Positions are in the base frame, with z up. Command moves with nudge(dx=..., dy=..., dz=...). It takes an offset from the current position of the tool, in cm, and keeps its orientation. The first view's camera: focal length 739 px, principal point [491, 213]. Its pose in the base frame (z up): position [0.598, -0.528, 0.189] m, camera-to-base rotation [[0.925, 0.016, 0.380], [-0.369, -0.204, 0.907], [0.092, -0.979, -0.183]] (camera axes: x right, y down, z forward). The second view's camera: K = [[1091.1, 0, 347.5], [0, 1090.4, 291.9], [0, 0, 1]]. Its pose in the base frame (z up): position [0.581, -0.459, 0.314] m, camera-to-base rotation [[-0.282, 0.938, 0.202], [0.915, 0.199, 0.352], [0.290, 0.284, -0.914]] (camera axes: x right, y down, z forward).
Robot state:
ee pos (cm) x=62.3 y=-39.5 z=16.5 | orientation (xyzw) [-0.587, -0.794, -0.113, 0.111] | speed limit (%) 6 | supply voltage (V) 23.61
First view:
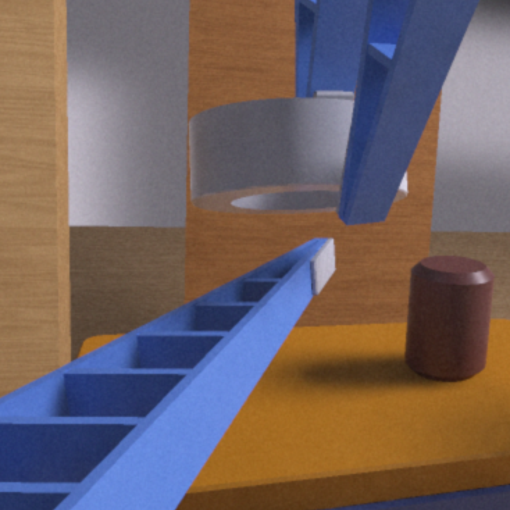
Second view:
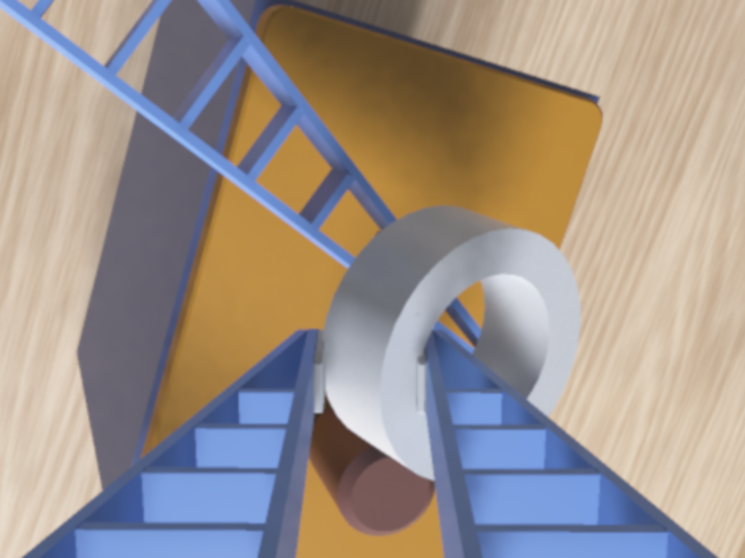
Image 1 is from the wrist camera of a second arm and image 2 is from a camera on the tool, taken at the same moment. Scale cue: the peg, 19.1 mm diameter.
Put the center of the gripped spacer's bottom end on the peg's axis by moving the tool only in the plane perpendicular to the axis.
nudge(dx=3.6, dy=1.2, dz=0.0)
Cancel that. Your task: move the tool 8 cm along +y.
nudge(dx=0.0, dy=8.0, dz=0.0)
